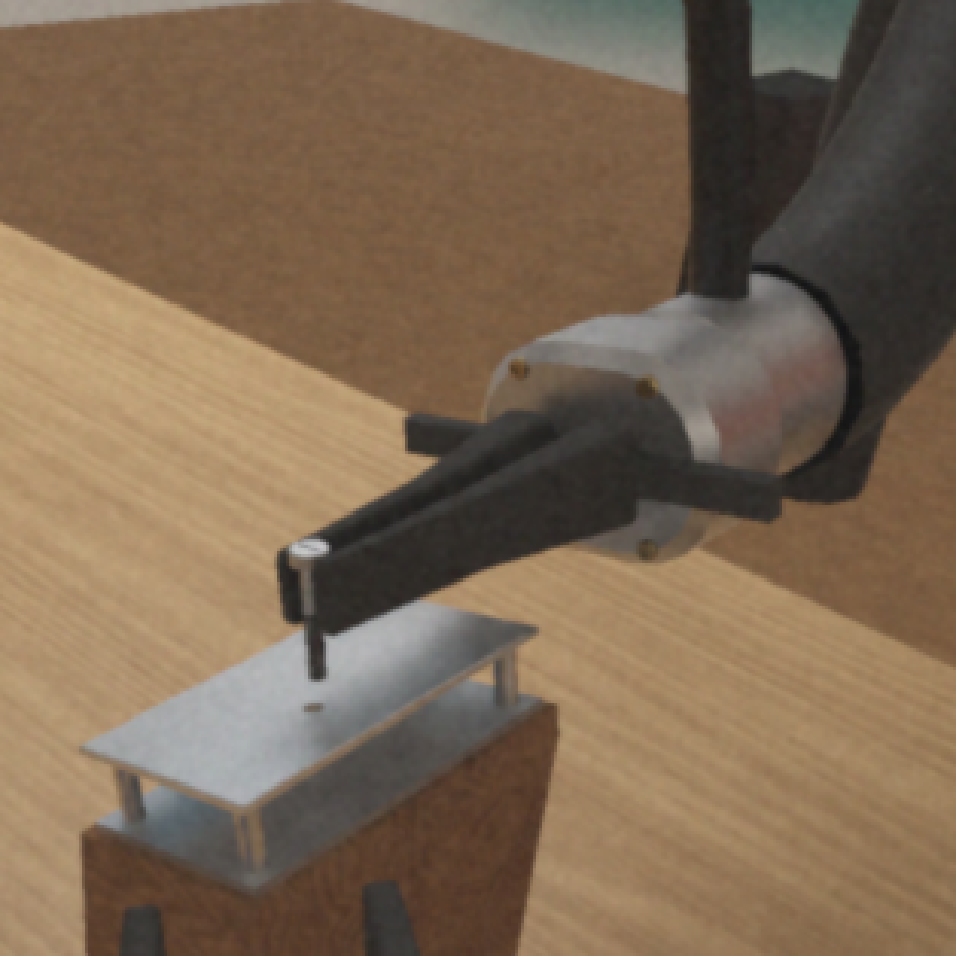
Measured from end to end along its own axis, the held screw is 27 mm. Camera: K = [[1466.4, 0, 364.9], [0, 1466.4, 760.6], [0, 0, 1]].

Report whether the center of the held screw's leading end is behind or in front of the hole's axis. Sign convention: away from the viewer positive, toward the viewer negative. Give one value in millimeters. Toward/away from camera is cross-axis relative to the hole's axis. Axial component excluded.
+1.5
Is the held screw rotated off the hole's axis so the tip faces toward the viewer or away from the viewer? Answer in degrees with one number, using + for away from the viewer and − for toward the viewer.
+4
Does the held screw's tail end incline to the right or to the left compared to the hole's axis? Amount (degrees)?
Right, 3°
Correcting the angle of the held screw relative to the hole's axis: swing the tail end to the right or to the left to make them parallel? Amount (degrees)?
Left, 3°
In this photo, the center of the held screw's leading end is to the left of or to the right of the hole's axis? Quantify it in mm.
Right, 1.4 mm
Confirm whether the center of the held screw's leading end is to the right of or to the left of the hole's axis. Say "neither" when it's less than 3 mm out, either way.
neither
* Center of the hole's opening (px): (314, 707)
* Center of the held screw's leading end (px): (317, 677)
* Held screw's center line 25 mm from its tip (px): (309, 558)
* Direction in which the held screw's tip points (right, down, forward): [0.04, 0.85, 0.53]
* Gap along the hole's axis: 5.7 mm
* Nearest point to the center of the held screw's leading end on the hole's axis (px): (310, 681)
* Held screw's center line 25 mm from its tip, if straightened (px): (301, 555)
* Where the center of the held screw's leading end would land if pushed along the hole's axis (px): (320, 703)
